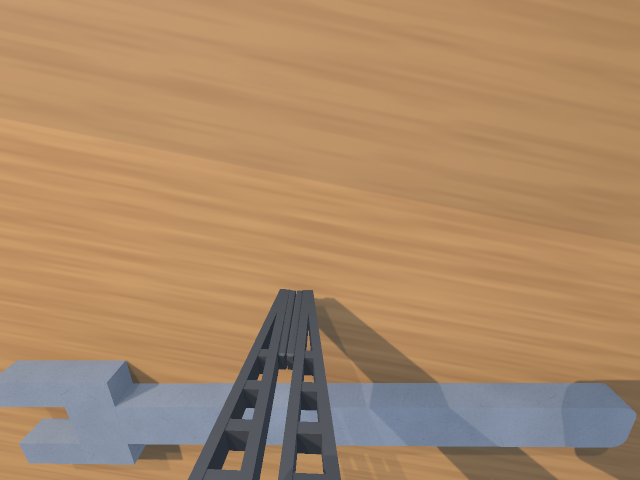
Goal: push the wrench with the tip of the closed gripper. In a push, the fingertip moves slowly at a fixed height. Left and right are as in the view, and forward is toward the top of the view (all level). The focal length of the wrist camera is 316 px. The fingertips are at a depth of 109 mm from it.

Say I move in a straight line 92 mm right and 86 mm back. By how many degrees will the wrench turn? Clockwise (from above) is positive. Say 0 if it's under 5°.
17
